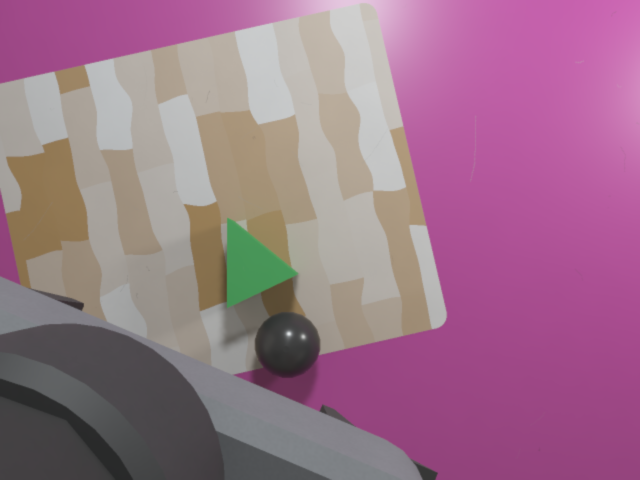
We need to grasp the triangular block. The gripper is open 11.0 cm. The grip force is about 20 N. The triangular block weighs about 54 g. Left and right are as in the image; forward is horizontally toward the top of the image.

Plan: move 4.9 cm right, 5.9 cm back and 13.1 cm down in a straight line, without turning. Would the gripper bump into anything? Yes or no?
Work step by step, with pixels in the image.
Path of the gripper's tip: (198, 366) to (314, 425)
Height above the table: 21.9 cm to 8.8 cm
Nothing is in the way.
Answer: No
